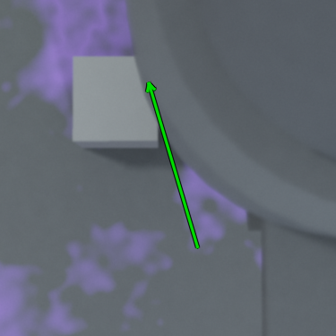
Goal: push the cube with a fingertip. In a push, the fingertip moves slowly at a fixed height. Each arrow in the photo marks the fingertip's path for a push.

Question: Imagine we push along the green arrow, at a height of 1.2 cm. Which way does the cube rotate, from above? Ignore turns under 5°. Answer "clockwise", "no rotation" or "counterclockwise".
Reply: counterclockwise

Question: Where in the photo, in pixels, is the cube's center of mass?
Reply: (117, 104)

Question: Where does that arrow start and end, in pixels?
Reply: From (197, 247) to (148, 83)
